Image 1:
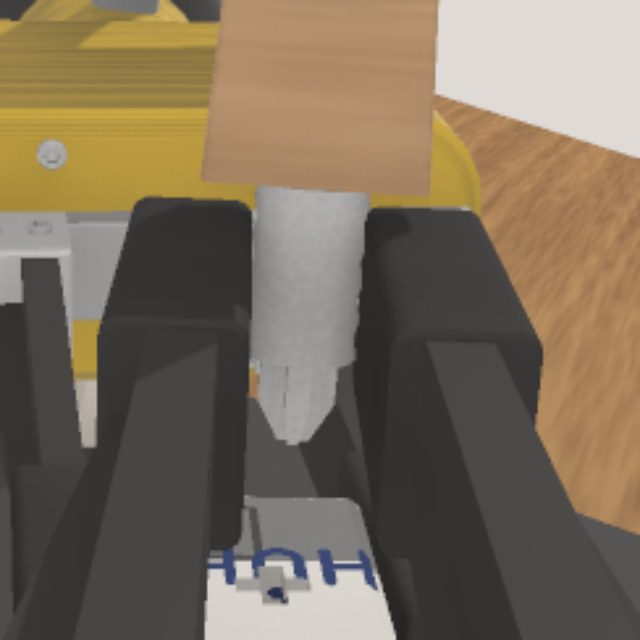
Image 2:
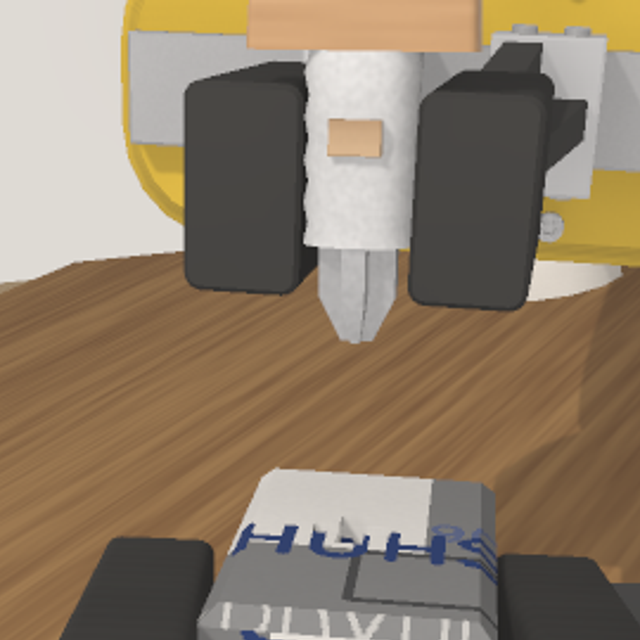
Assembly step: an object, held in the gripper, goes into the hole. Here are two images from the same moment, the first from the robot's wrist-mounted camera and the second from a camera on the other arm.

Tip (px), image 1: (292, 438)
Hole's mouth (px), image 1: (273, 584)
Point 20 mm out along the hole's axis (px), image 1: (282, 408)
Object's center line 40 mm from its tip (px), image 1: (326, 33)
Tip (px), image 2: (356, 340)
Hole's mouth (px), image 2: (352, 529)
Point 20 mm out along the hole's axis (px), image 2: (361, 334)
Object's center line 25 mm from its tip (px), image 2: (364, 67)
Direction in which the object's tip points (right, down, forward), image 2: [-0.01, 0.91, 0.41]
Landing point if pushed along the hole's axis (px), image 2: (348, 515)
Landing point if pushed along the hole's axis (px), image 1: (283, 603)
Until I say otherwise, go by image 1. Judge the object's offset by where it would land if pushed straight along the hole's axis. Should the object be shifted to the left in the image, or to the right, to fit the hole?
It should be shifted to the left.
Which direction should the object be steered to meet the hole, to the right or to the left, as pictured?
It should be steered to the left.
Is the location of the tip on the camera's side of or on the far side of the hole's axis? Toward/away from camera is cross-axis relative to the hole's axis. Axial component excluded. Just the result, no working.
Camera's side
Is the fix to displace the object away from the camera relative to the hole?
Yes
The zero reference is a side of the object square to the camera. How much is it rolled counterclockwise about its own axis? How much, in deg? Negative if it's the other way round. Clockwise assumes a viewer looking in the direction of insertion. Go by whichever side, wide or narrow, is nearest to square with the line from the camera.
3
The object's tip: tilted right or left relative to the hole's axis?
Left
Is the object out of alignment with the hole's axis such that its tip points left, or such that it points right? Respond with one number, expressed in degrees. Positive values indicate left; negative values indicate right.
2
